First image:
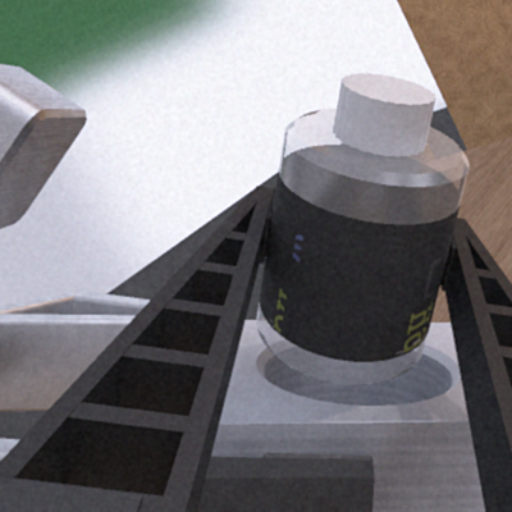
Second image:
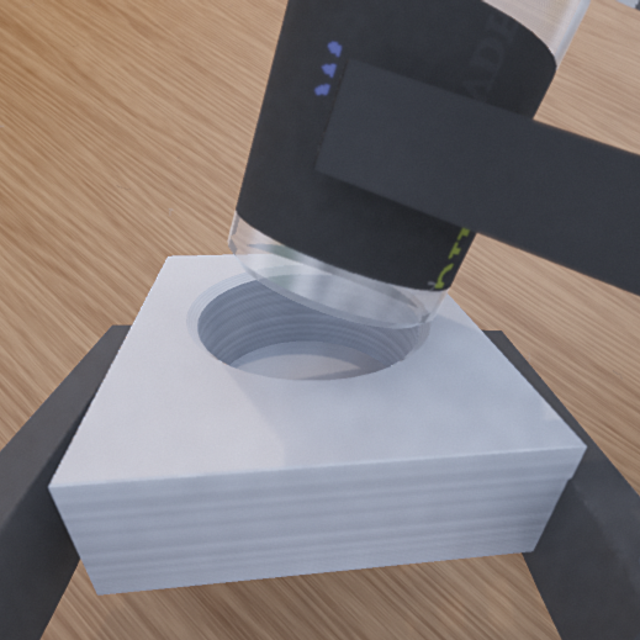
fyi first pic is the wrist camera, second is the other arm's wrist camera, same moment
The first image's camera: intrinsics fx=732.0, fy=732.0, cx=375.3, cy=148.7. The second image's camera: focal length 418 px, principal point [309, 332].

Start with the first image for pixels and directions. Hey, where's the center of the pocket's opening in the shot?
[358, 363]
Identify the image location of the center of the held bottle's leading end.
[340, 333]
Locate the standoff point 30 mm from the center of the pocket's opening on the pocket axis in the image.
[366, 250]
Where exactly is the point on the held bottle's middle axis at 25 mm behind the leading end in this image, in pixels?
[357, 247]
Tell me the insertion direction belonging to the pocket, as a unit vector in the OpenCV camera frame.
[-0.06, 1.00, 0.06]
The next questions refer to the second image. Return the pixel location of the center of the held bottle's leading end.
[330, 280]
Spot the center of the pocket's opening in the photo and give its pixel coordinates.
[308, 308]
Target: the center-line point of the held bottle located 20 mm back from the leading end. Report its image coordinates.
[367, 180]
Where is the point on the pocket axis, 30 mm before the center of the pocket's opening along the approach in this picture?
[310, 166]
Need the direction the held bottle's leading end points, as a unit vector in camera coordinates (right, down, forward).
[-0.32, 0.86, 0.39]
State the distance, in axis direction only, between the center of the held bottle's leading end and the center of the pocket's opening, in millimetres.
9.2
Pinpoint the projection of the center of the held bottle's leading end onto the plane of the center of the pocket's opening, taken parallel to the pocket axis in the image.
[328, 320]
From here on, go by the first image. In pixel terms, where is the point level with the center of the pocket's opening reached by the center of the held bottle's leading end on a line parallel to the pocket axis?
[338, 368]
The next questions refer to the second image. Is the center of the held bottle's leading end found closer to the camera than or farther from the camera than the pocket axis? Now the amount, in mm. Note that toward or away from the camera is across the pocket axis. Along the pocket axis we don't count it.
5.3 mm closer
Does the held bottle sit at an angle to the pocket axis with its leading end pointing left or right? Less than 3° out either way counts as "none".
left
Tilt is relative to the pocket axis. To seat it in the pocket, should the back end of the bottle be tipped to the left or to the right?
left
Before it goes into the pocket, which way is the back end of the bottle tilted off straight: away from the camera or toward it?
The back end is tilted 7° away from the camera.
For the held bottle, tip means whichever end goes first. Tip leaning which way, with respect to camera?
Toward the camera.
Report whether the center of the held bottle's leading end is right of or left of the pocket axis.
right
